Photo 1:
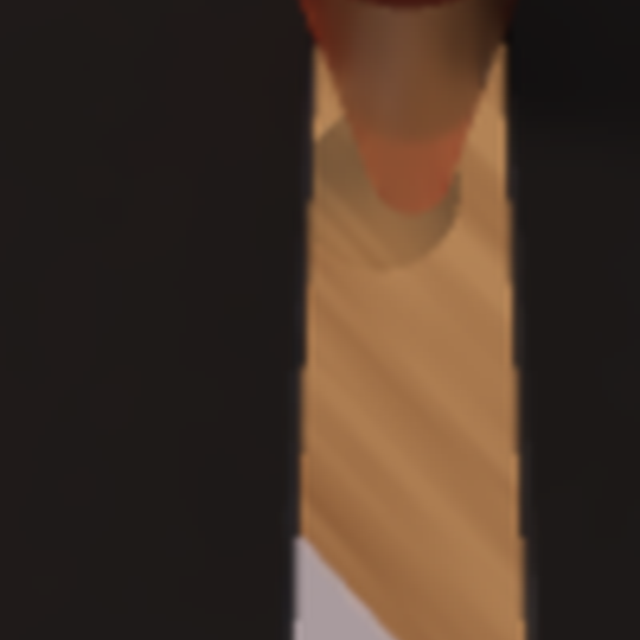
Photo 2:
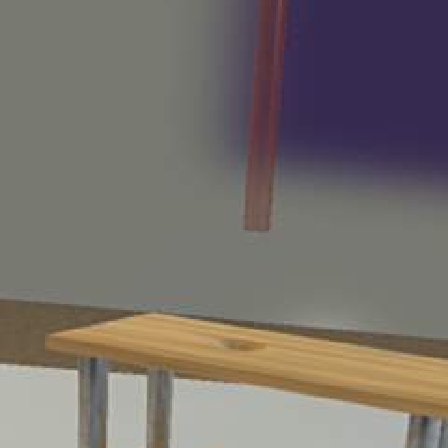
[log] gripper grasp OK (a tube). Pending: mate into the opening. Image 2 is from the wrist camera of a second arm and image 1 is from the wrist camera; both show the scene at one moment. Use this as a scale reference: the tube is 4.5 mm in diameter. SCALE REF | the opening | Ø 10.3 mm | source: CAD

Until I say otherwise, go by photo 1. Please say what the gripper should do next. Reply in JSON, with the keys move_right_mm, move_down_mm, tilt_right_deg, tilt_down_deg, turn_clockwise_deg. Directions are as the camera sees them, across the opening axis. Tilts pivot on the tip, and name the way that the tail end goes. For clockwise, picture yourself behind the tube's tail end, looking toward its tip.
{"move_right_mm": -1.9, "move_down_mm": 0.0, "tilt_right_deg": 0, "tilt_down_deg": 0, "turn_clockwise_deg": 0}

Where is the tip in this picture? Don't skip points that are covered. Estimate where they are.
(410, 173)

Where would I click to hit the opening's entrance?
(380, 187)

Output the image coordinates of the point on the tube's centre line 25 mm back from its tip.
(410, 151)

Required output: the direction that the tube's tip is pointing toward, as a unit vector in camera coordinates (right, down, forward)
[0.00, 0.24, 0.97]

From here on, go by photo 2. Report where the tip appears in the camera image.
(256, 230)

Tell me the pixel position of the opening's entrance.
(237, 344)

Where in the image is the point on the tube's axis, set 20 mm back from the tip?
(265, 106)

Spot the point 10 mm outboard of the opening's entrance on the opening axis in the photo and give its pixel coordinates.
(241, 288)

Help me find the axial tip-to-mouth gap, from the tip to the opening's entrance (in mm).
19.9

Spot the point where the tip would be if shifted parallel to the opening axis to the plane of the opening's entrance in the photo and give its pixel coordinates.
(247, 344)

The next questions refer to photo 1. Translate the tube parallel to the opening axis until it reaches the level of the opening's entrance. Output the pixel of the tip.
(410, 186)
